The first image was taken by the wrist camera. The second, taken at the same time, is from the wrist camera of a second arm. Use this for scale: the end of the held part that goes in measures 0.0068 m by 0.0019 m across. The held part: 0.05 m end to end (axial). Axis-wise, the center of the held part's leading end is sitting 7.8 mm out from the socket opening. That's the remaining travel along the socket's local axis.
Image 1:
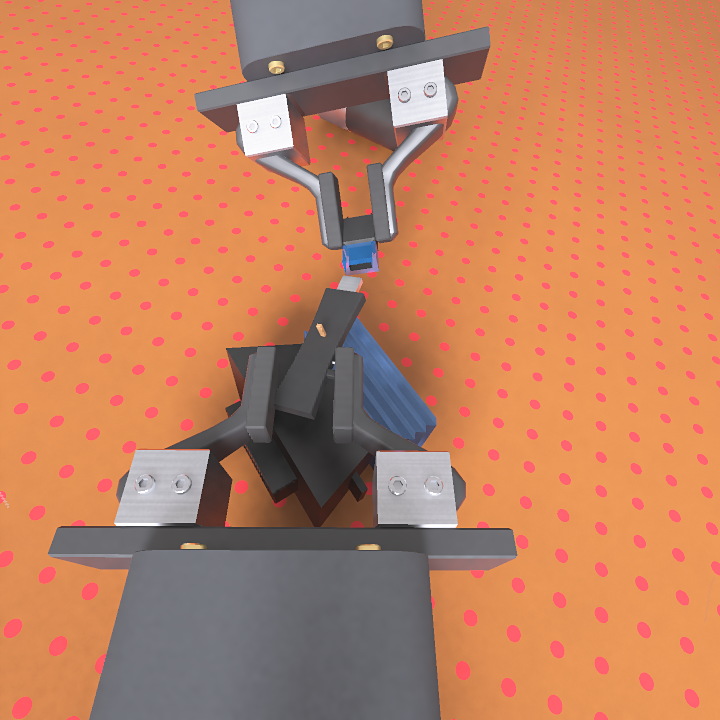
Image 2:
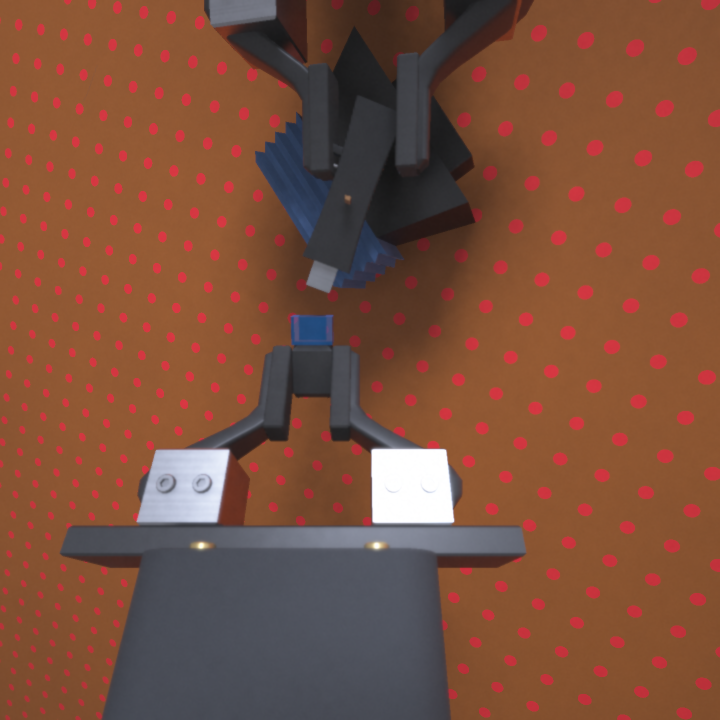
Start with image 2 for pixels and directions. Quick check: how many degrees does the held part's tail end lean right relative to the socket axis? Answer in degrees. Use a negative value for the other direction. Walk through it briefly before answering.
Tip at (317, 288)
30 mm back along its center line: (355, 182)
If it were straight, that would be at (315, 175)
The difference has a component of 38.9 px right
At about 3.73 px/mm, that's 38.9 / 3.73 = 10.4 mm
Its tail end leans asin(10.4 / 30) = 20° that way, so its tip points left
Answer: 20
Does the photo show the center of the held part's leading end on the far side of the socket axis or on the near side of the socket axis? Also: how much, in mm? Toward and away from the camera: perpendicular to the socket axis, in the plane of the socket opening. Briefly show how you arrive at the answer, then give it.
Image 2: tip at (317, 288), socket at (312, 315)
Image 1: tip at (353, 278), socket at (360, 266)
Let g be the gap along the axis, d the offset away from image 2's camera, and s the offset to the right in image 2
s ≈ 1.7 mm
In image 2 it looks 7.5 mm out along the axis: 1.0 g + 0.08 d = 7.5
In image 1 it looks 3.9 mm out along the axis: 0.71 g + 0.68 d + 0.21 s = 3.9
Solving: g = 7.7 mm, d = -2.9 mm
Answer: near side, 2.9 mm
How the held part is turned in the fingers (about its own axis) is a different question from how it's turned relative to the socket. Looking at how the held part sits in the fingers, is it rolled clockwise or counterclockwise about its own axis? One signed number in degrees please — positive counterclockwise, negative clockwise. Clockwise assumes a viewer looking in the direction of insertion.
14
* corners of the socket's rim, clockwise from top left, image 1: (348, 265), (371, 262), (372, 267), (350, 271)
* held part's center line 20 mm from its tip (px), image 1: (330, 326)
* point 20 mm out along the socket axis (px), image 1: (360, 311)
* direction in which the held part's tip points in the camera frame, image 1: [0.34, -0.83, 0.44]
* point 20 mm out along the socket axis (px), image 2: (311, 244)
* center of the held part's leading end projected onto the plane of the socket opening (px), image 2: (318, 316)
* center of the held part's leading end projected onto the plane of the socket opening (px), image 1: (353, 261)
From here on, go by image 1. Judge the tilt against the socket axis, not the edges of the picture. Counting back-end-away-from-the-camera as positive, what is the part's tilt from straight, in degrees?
5 degrees
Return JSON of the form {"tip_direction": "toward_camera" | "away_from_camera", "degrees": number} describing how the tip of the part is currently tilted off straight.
{"tip_direction": "toward_camera", "degrees": 5}
